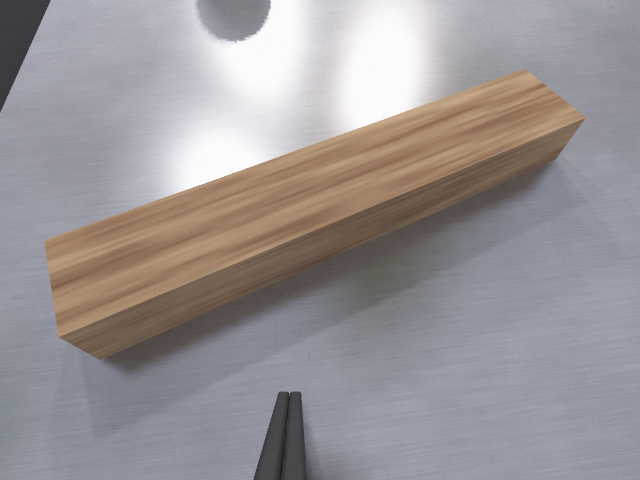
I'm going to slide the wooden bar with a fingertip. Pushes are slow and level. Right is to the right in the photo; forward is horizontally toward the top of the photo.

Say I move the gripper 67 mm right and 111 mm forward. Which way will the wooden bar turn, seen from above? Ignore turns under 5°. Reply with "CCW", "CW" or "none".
CCW
